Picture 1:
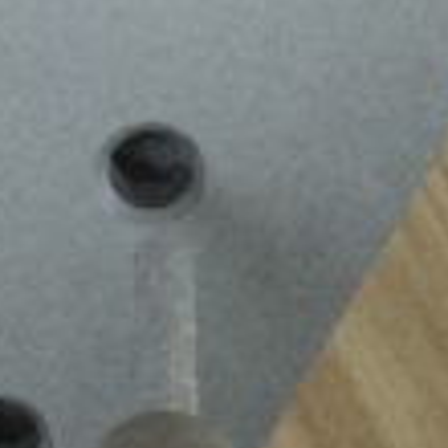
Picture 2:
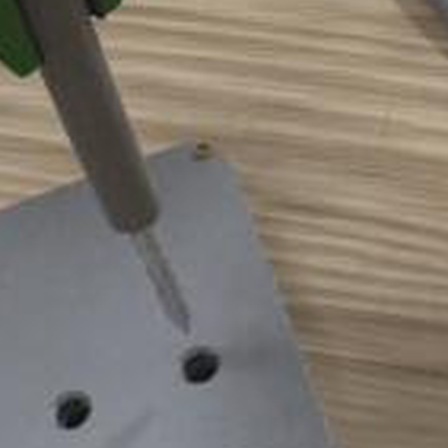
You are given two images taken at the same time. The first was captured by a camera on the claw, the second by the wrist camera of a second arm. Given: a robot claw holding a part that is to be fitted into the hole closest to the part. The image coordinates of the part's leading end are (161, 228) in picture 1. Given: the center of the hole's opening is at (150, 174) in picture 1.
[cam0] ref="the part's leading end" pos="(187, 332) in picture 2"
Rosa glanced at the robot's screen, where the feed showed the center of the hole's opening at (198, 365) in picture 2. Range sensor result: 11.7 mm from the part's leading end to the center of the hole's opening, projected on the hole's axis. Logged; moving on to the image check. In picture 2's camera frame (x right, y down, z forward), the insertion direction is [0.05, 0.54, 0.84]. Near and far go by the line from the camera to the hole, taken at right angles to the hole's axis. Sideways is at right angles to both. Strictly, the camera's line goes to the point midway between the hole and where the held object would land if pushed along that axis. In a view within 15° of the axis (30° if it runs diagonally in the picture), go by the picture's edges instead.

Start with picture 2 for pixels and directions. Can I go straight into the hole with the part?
Yes. It's lined up and straight, so push it straight in.
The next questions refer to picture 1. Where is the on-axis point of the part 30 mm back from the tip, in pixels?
(163, 405)
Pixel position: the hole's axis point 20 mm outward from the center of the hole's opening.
(150, 274)
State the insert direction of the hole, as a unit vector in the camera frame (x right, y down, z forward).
[0.02, -0.25, 0.97]
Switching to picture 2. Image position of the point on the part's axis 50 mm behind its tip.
(118, 175)
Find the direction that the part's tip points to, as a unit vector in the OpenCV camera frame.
[0.05, 0.54, 0.84]
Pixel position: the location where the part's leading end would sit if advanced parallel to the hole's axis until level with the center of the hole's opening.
(200, 361)
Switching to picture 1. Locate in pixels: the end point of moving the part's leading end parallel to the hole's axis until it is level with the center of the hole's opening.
(160, 172)
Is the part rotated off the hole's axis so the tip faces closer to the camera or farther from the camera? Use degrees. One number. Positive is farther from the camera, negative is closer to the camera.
0
